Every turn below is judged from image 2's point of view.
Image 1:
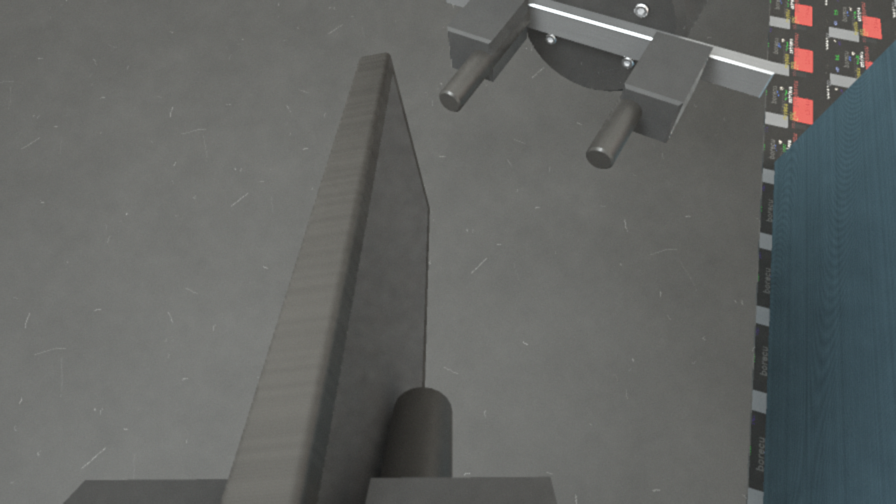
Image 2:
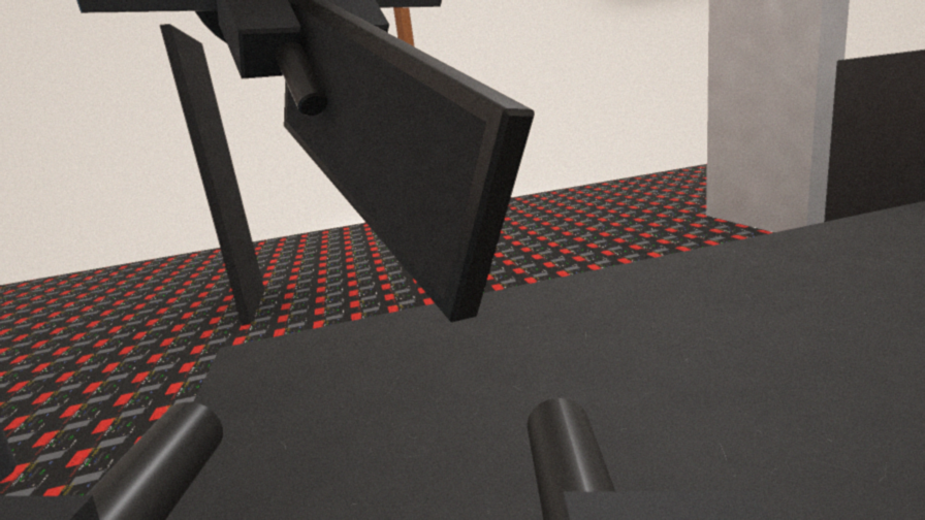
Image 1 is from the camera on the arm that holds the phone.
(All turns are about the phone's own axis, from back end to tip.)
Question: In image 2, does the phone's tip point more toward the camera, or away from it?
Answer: toward
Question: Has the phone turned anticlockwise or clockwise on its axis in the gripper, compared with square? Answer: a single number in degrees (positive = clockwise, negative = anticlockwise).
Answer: 8.8
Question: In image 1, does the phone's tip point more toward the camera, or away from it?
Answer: away
